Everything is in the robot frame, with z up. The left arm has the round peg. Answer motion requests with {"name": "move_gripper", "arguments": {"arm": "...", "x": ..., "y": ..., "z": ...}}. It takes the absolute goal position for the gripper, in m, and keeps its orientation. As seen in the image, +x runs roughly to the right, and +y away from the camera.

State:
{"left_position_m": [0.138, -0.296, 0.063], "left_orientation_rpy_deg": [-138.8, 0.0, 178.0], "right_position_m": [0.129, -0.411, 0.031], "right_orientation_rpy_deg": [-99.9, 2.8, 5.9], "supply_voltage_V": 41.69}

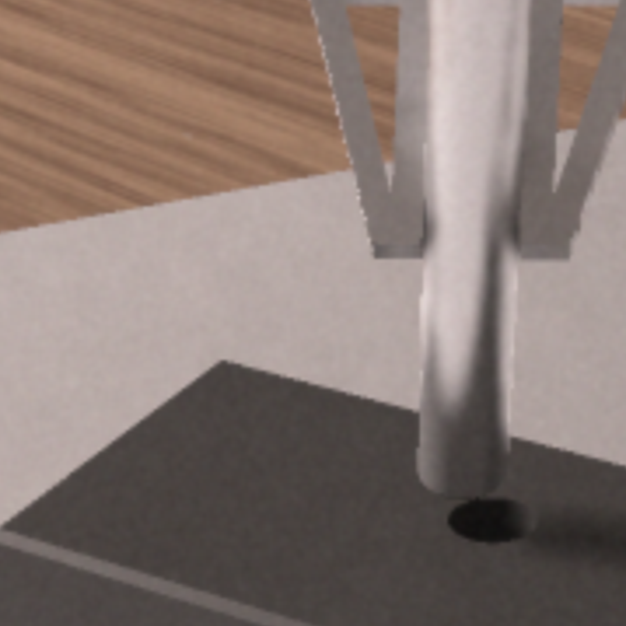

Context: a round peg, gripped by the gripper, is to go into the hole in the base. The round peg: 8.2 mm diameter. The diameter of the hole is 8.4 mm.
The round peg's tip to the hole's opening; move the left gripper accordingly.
{"name": "move_gripper", "arguments": {"arm": "left", "x": 0.141, "y": -0.296, "z": 0.059}}
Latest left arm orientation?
[-138.8, 0.0, 178.0]
